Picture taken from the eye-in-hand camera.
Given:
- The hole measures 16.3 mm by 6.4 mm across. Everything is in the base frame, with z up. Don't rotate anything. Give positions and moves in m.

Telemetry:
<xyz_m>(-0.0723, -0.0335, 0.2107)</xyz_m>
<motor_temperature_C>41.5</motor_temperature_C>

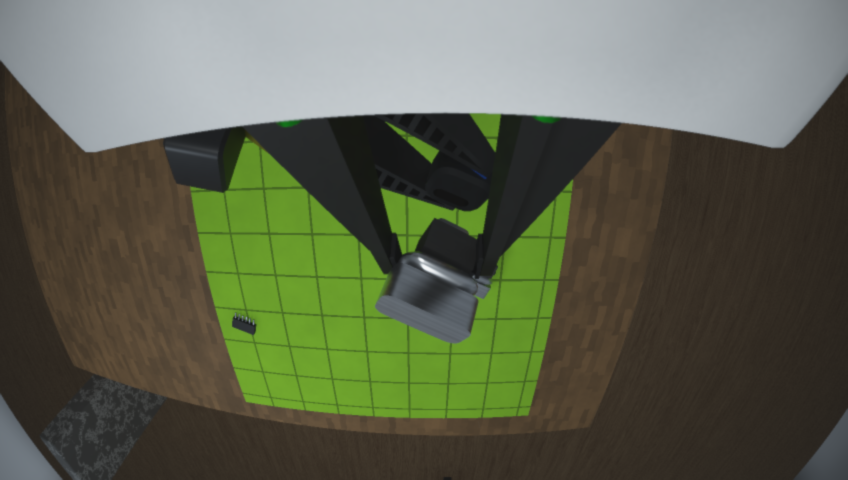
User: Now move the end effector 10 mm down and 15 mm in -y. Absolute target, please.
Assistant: (-0.0723, -0.0485, 0.2007)

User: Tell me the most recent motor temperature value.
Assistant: 41.5 C
